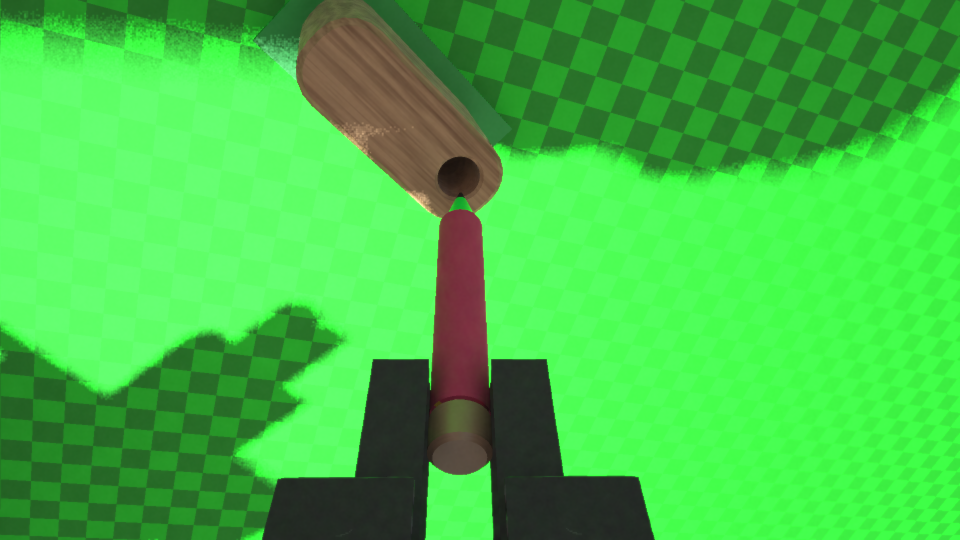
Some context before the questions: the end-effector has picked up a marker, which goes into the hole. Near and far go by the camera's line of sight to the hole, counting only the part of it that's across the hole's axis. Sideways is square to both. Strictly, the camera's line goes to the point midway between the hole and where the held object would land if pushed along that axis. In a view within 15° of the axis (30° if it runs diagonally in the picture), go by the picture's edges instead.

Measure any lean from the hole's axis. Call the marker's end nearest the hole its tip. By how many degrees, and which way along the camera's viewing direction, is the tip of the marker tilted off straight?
2° toward the camera

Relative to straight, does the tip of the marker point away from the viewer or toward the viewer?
toward

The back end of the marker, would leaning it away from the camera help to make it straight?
No

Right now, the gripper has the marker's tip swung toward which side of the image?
Right

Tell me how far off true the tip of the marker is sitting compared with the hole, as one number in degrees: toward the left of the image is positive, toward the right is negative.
-12°

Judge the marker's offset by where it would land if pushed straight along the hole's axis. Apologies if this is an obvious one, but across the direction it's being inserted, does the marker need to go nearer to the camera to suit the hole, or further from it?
nearer

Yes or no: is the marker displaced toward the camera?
No
